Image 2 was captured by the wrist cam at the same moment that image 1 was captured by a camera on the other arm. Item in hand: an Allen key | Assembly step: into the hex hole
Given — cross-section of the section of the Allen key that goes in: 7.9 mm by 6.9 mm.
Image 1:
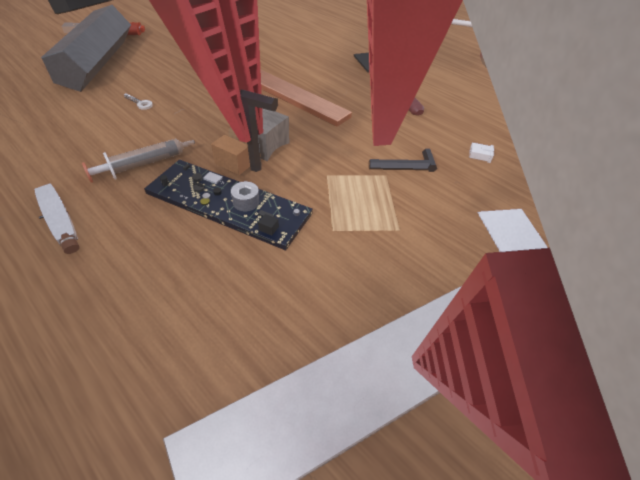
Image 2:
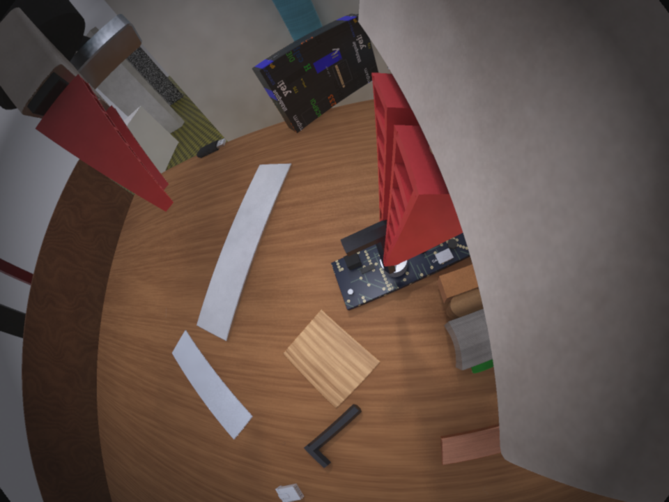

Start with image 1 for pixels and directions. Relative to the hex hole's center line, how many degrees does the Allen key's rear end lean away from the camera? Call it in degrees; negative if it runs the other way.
1
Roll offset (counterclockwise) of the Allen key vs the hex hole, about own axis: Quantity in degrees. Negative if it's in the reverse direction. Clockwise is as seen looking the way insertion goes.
1
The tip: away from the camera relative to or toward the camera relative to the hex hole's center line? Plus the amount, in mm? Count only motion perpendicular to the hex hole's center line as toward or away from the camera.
4.6 mm away
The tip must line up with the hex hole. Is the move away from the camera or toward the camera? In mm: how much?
4.6 mm toward
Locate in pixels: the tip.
[256, 168]
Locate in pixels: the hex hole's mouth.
[244, 190]
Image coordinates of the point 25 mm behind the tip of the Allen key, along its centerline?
[252, 134]
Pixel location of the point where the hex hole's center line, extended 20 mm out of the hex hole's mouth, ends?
[241, 165]
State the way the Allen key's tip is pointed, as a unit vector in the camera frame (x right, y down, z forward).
[-0.02, 0.67, 0.74]
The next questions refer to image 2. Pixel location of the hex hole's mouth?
[393, 259]
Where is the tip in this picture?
[390, 268]
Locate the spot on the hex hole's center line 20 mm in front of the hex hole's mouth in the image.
[390, 248]
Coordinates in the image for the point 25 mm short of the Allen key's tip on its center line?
[386, 252]
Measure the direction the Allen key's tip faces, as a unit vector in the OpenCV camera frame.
[0.27, 0.37, 0.89]
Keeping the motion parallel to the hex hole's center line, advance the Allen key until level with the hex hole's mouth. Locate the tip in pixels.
[392, 274]
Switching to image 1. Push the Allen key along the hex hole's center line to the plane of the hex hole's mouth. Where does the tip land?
[257, 184]
